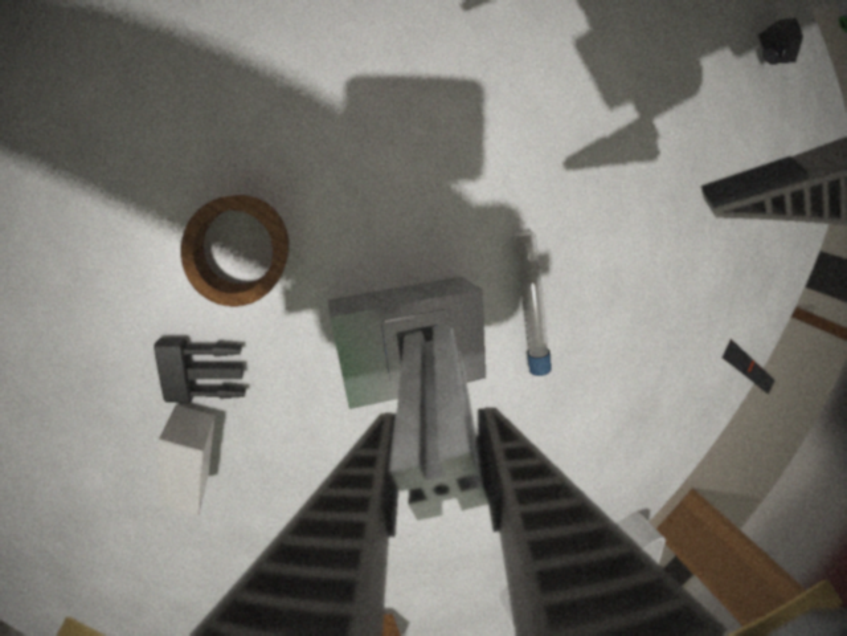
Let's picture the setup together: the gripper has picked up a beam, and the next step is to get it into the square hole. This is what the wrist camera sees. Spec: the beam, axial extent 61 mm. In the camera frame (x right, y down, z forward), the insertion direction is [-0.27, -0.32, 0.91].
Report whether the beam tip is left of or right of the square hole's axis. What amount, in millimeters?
3.2 mm left

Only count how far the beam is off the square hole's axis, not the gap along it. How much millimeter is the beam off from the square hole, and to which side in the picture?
3.2 mm to the left

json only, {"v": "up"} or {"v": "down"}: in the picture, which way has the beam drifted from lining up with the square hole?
{"v": "up"}

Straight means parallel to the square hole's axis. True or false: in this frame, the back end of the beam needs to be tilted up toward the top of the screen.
True

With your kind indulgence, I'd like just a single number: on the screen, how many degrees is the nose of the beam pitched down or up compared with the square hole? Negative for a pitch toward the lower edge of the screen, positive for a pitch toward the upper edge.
+2°

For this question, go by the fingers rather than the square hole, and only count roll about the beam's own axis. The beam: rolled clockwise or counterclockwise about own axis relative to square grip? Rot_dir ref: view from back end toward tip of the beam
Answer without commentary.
counterclockwise

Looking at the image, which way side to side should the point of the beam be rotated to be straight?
Left

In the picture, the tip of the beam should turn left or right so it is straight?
left

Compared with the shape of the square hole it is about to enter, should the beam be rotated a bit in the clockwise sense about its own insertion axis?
Yes

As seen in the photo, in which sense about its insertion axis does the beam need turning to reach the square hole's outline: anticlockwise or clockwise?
clockwise

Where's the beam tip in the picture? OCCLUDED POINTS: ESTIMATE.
[434, 349]

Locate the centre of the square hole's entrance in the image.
[419, 347]

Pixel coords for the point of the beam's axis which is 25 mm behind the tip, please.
[436, 390]

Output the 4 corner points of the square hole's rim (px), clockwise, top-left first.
[398, 333], [435, 326], [438, 360], [403, 368]

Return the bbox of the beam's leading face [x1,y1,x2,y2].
[404, 322, 463, 375]

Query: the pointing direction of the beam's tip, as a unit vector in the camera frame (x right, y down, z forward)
[0.00, -0.36, 0.93]

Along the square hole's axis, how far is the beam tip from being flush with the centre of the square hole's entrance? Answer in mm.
31.3 mm

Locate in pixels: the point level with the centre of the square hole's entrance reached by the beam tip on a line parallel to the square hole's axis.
[411, 318]
